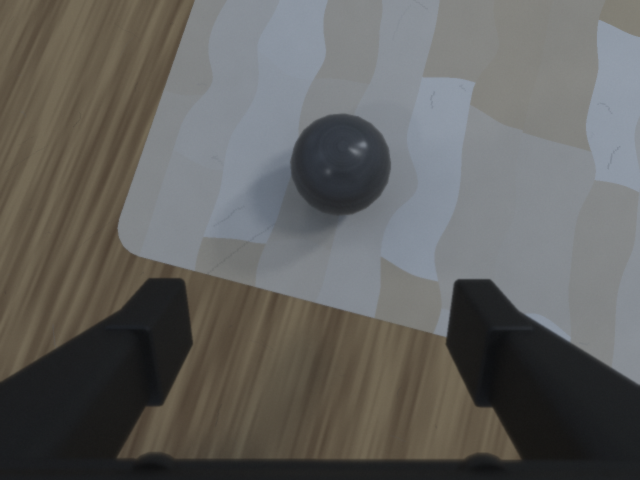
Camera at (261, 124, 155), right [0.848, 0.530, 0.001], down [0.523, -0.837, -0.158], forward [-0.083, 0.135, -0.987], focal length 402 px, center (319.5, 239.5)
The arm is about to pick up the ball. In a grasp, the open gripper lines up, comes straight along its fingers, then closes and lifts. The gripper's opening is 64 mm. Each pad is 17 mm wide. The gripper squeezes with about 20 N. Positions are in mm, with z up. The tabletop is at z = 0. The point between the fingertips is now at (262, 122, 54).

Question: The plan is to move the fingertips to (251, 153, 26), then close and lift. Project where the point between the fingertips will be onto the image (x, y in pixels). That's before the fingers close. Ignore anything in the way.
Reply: (338, 213)

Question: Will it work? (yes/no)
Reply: no
